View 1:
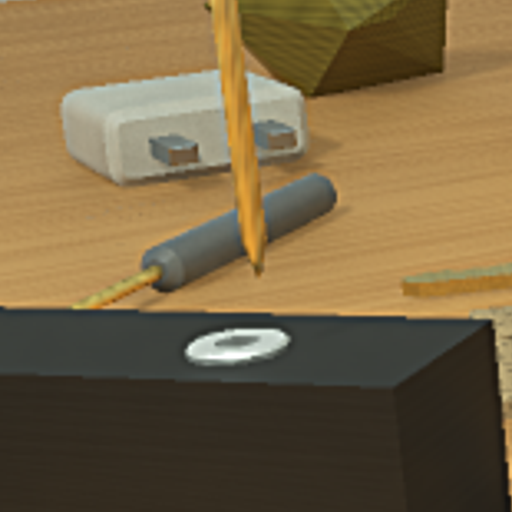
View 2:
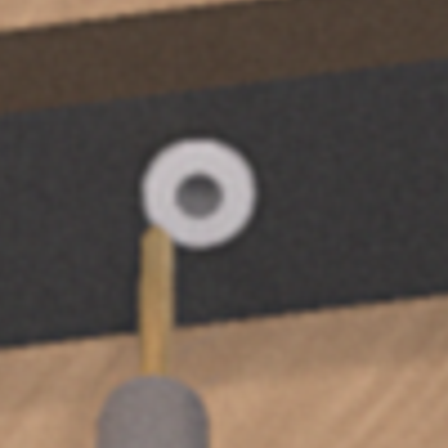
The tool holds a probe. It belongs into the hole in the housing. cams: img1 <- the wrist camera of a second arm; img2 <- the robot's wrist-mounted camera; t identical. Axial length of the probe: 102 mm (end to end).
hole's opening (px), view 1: [237, 341]
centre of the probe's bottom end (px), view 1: [258, 277]
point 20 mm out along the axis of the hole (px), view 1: [212, 157]
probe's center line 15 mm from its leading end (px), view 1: [241, 137]
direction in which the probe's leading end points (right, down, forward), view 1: [0.06, 0.95, 0.30]
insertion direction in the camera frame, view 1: [0.06, 0.95, 0.30]
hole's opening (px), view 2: [198, 196]
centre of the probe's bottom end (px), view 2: [158, 225]
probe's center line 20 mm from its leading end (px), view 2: [156, 312]
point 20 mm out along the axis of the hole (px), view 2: [202, 277]
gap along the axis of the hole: 7.2 mm
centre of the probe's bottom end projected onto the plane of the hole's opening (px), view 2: [159, 197]
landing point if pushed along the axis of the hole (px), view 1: [267, 343]
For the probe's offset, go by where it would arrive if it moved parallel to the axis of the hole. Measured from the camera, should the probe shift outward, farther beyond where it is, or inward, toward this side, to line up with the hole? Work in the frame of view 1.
Outward
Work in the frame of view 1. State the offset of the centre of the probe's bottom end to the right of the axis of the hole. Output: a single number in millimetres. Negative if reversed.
3.1
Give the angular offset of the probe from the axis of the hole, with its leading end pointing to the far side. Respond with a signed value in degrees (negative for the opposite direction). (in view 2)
0
